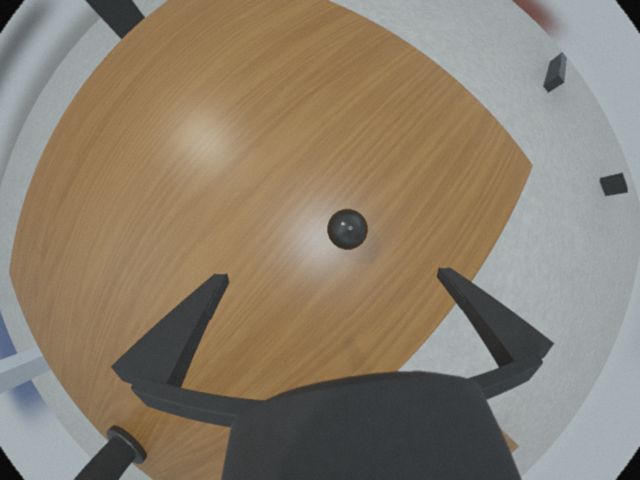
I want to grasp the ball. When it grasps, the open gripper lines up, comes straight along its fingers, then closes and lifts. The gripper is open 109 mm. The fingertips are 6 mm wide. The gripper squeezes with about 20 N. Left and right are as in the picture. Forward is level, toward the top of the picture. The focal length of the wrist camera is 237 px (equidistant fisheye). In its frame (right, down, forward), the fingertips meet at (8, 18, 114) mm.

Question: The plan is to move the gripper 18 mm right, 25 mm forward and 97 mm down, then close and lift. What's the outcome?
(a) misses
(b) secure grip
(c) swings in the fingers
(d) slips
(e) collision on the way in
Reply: b

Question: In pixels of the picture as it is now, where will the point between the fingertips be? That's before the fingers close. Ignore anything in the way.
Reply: (346, 233)

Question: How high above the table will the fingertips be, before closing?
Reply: 19 mm

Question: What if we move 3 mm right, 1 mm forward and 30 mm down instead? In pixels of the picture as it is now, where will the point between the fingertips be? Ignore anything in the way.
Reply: (337, 269)

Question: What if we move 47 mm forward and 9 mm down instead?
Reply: (334, 185)

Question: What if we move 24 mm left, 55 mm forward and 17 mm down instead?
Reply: (290, 175)

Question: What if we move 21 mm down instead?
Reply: (333, 271)

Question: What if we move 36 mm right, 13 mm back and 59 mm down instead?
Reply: (376, 282)

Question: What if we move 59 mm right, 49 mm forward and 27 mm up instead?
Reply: (469, 170)

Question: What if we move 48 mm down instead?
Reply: (330, 267)
